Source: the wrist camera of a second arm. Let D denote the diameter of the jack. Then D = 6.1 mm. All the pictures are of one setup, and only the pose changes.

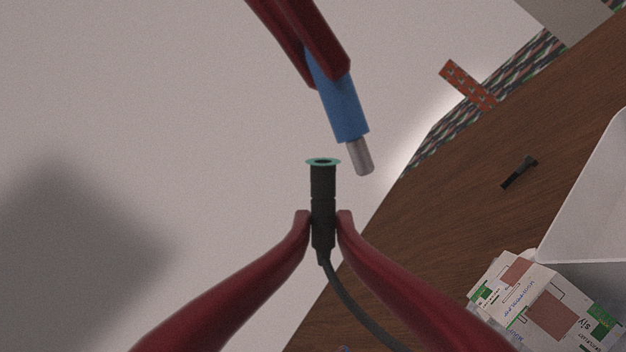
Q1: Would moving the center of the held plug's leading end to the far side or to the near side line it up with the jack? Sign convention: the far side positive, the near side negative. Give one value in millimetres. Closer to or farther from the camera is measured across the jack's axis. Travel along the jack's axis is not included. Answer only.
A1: 18.9

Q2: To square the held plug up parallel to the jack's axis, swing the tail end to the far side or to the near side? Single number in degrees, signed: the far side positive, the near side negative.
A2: -3

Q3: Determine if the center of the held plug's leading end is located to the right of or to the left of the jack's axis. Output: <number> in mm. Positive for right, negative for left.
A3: 13.4
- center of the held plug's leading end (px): (366, 173)
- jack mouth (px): (323, 161)

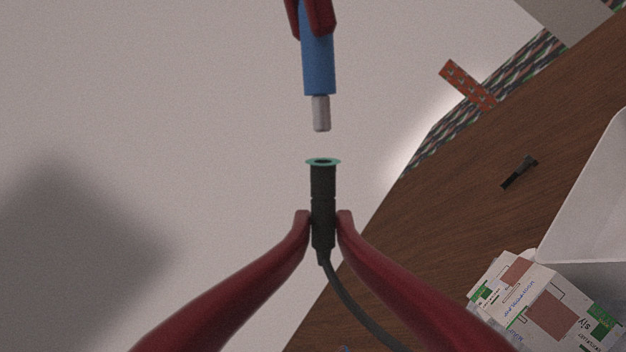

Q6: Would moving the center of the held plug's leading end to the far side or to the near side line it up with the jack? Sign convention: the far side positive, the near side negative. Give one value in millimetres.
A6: 8.5

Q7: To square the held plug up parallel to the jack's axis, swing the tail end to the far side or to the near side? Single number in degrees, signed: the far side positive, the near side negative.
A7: -8

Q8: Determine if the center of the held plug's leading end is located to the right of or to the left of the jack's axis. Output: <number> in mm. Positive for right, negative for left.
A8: -0.1
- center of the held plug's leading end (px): (322, 131)
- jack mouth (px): (323, 161)

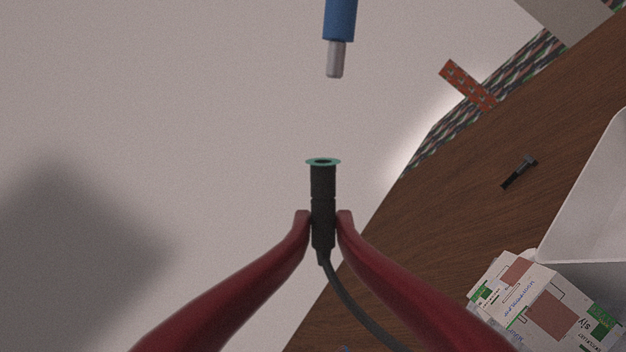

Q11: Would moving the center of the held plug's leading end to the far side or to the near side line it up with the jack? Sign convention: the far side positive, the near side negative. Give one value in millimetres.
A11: 0.3

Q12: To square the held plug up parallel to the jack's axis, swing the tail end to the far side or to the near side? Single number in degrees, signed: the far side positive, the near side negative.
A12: -3

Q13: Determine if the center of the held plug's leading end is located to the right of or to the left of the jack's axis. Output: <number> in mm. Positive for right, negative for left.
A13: 3.5
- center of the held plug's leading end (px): (333, 78)
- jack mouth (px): (323, 161)
